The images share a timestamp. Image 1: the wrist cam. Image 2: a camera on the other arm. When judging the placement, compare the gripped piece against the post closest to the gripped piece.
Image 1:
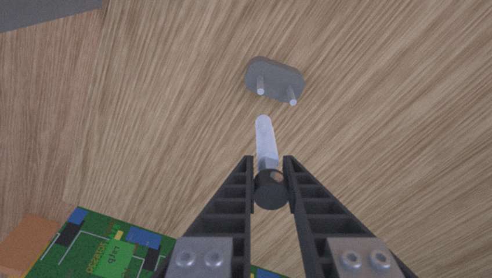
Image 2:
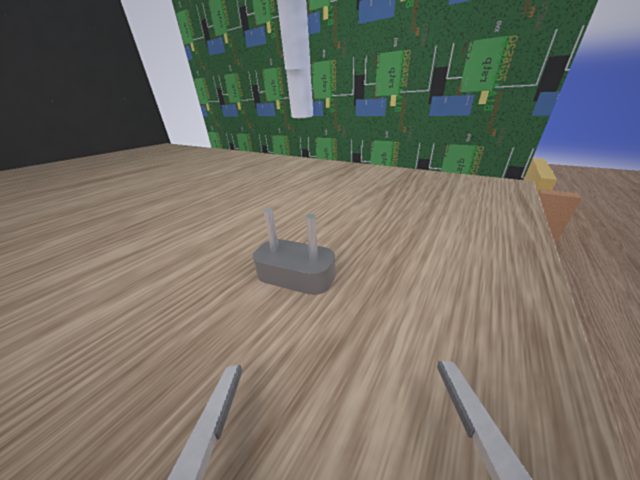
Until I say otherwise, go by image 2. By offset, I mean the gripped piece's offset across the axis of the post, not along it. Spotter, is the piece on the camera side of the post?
Yes

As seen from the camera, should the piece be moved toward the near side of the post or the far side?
far

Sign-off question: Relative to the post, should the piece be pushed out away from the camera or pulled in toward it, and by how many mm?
Out away from the camera, 2.2 mm

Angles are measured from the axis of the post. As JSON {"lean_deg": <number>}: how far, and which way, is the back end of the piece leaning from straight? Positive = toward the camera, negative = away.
{"lean_deg": 6}
